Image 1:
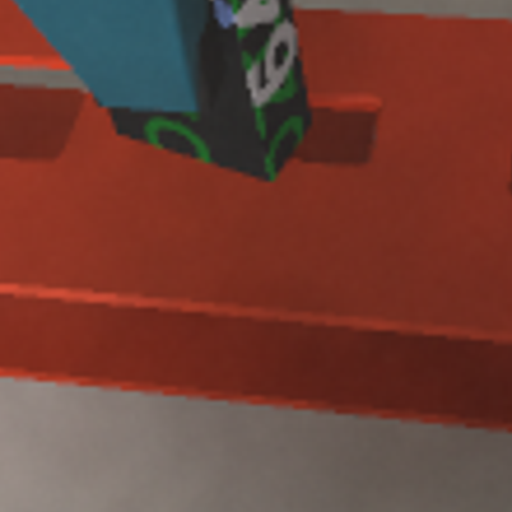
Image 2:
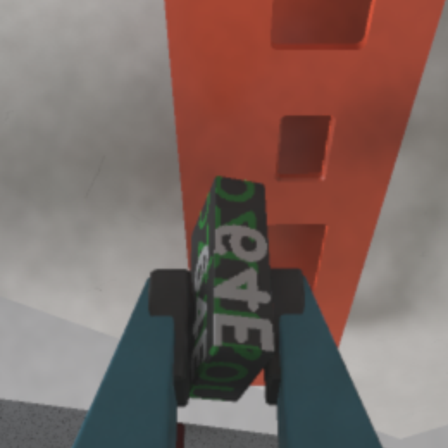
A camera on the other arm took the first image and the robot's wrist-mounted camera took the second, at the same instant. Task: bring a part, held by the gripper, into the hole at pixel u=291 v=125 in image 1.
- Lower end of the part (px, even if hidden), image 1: (214, 129)
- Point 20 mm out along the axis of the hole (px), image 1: (269, 11)
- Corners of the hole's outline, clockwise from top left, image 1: (221, 89), (380, 100), (365, 163), (201, 150)
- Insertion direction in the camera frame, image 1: [0.09, 0.65, 0.76]
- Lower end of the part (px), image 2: (226, 208)
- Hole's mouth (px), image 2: (303, 150)
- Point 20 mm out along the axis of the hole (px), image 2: (313, 223)
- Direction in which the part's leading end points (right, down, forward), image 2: [-0.02, -0.68, 0.73]
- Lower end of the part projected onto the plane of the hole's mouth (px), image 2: (226, 143)
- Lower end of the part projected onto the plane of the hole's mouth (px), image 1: (240, 230)
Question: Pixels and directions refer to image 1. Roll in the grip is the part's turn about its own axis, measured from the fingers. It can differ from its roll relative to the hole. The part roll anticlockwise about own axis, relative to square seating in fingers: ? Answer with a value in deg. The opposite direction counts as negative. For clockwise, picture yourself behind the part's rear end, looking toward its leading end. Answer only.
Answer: -16
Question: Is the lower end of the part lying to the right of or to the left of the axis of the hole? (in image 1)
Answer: Left
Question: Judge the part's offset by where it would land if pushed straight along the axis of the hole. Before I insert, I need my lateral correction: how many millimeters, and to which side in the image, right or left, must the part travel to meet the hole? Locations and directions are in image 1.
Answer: 9.2 mm, right
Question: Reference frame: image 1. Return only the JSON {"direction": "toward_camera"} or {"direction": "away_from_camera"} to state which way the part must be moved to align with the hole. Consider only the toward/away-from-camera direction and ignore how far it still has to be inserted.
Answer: {"direction": "away_from_camera"}
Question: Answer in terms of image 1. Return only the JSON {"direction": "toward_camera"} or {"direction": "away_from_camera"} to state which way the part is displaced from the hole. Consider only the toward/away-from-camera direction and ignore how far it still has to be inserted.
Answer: {"direction": "toward_camera"}
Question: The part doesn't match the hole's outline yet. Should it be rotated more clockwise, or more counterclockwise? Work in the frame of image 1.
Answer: It should be rotated more counterclockwise.
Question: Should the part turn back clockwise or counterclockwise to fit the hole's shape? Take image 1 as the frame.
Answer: counterclockwise
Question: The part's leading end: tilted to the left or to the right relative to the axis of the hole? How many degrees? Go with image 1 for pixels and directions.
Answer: 0°
